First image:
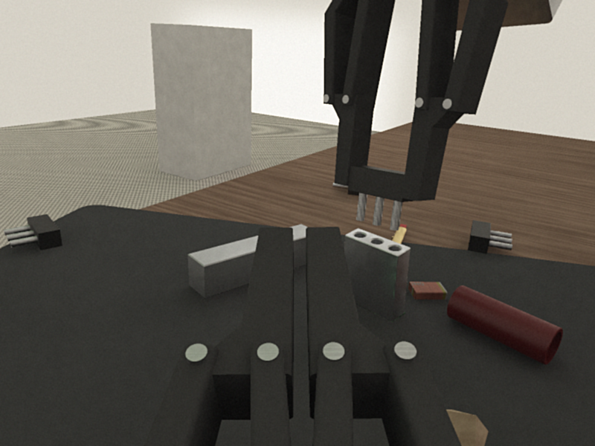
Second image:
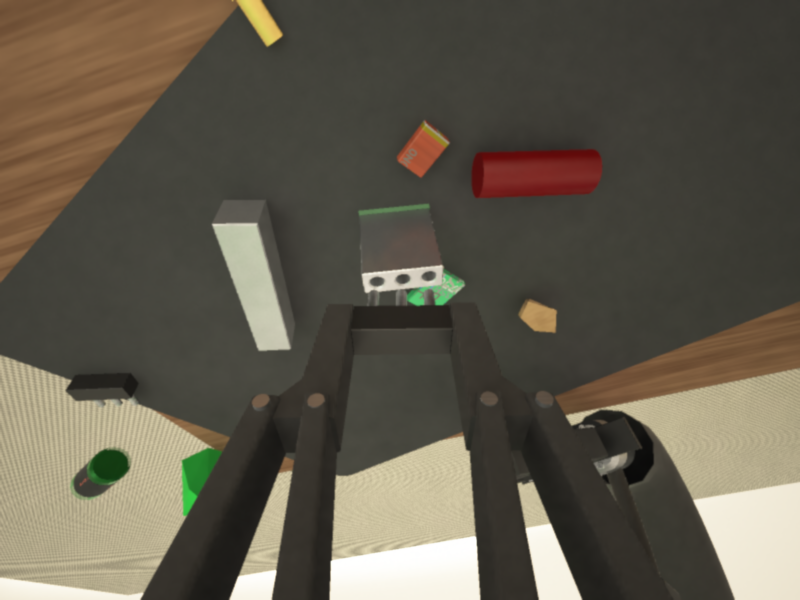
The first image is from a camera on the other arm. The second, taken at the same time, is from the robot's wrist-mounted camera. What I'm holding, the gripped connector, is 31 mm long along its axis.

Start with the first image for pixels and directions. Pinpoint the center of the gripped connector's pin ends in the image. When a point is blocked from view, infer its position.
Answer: (376, 224)
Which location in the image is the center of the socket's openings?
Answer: (376, 241)
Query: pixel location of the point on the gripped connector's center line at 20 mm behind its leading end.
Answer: (381, 189)
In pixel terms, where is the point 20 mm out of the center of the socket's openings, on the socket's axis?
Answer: (378, 208)
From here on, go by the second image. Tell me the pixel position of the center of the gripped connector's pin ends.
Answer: (401, 293)
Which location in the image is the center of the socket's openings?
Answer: (403, 280)
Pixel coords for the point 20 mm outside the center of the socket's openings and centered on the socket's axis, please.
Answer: (408, 314)
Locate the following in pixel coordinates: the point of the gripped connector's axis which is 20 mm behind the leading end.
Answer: (401, 323)
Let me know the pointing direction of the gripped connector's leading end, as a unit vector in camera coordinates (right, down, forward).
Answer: [0.00, -0.60, 0.80]
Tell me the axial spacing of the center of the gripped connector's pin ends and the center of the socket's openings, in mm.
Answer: 9.3
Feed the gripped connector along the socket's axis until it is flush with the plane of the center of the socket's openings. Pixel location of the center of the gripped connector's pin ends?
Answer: (399, 278)
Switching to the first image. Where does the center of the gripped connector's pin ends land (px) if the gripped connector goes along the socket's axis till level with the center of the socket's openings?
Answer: (375, 239)
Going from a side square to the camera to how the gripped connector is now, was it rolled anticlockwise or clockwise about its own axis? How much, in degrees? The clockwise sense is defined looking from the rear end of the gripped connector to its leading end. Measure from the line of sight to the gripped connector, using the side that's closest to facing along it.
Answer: 36° clockwise
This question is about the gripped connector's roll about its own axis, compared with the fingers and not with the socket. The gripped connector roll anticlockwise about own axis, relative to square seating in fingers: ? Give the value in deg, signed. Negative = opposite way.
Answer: 0
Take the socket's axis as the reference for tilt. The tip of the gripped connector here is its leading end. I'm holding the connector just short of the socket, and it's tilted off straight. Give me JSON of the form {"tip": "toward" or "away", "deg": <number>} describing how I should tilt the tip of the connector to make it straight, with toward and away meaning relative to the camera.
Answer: {"tip": "away", "deg": 14}
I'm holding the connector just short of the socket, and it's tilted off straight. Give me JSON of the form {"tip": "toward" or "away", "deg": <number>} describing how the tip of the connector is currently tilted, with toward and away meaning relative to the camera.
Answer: {"tip": "toward", "deg": 14}
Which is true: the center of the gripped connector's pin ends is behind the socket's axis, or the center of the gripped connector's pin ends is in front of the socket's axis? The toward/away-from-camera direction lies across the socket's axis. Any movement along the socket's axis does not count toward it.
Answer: Behind
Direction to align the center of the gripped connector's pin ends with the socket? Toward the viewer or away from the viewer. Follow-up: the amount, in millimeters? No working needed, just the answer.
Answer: 2.1 mm toward
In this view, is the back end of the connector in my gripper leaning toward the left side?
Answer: No
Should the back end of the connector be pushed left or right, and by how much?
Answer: Left, 4°
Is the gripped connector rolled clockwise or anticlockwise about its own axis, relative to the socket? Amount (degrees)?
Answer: 3° clockwise
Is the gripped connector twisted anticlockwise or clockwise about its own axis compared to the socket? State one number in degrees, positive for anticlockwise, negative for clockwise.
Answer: -3
